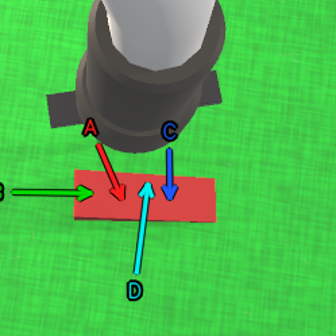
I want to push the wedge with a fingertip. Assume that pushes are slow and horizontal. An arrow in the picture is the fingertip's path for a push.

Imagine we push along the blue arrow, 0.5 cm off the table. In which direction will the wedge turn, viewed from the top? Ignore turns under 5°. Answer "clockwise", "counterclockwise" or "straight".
clockwise
